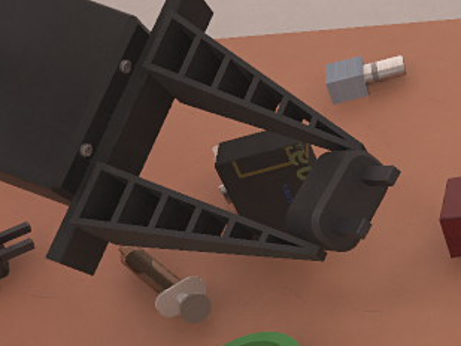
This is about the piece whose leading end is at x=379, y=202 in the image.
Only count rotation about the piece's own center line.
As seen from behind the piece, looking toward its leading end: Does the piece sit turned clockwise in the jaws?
No
